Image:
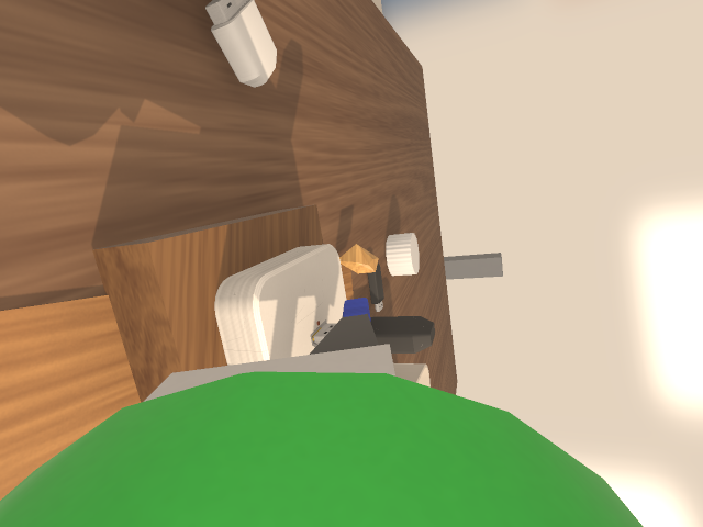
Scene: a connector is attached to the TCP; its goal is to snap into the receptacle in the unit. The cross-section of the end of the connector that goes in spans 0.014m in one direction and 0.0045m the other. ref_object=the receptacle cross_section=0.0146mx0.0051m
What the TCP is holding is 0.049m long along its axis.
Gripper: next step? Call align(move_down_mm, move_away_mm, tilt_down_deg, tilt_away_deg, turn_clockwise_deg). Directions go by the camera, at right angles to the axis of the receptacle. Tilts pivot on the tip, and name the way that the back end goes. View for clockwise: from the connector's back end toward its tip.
align(0.1, -0.3, 0, 0, 0)
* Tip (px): [320, 334]
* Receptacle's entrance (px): [320, 334]
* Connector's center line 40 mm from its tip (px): [410, 333]
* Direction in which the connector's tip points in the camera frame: [-0.93, 0.07, 0.36]
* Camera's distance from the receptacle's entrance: 16.5 cm

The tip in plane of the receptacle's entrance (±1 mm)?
Yes
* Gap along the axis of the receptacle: 0.2 mm
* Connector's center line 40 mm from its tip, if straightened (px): [409, 334]
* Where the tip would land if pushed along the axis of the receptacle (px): [320, 334]
